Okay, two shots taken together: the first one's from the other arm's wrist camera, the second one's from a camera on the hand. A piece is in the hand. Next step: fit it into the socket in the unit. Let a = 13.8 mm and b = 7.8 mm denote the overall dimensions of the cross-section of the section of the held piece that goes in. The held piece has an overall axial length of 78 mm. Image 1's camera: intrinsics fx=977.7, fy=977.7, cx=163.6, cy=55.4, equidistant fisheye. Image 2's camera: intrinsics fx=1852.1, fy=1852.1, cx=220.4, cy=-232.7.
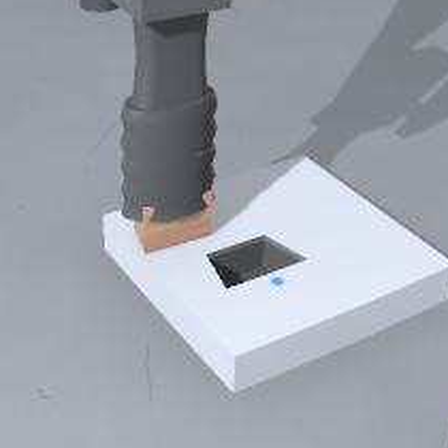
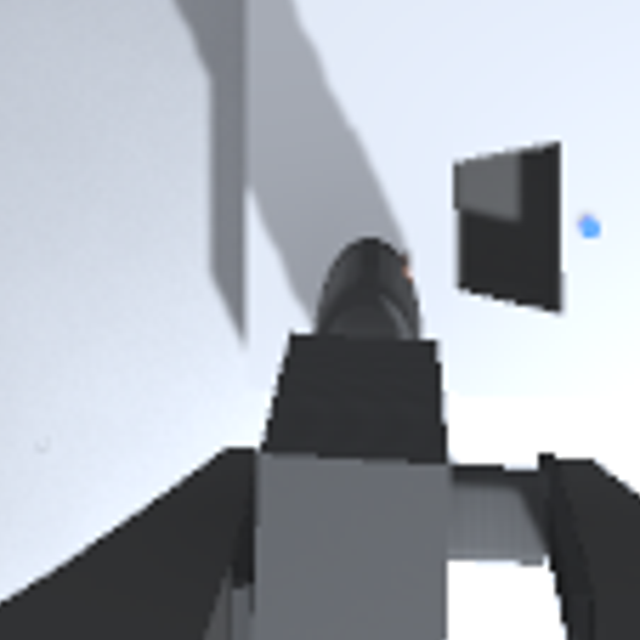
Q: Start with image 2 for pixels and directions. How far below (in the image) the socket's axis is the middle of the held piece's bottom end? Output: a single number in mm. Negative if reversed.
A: 9.4

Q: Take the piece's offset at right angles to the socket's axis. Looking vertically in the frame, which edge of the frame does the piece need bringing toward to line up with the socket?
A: The top edge

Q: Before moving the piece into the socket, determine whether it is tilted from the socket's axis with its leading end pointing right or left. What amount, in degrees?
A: 0°

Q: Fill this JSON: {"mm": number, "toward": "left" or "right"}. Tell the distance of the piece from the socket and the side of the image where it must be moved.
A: {"mm": 14.0, "toward": "right"}

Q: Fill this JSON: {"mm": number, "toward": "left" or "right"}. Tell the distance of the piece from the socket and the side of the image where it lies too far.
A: {"mm": 14.0, "toward": "left"}
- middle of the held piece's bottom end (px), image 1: (168, 234)
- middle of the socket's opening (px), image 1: (251, 258)
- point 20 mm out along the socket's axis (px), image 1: (255, 163)
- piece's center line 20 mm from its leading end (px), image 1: (169, 140)
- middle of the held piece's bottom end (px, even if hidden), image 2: (369, 318)
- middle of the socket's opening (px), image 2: (507, 226)
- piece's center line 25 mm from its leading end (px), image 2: (365, 379)
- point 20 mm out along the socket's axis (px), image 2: (520, 267)
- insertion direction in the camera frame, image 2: [0.10, 0.06, 0.99]
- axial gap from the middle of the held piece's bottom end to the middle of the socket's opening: 0.3 mm
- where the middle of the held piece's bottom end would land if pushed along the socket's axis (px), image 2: (369, 317)
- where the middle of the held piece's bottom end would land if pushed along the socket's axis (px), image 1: (168, 236)
